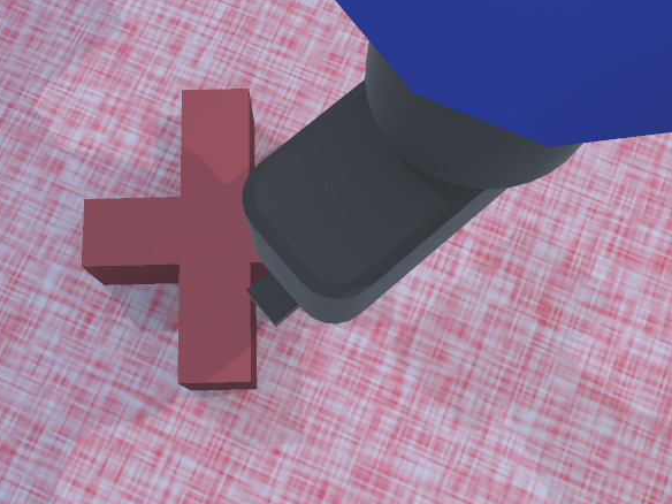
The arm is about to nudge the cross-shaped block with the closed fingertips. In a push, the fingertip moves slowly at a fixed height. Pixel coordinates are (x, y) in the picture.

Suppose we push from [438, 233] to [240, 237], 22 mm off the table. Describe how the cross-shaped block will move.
It slides along with almost no turn.
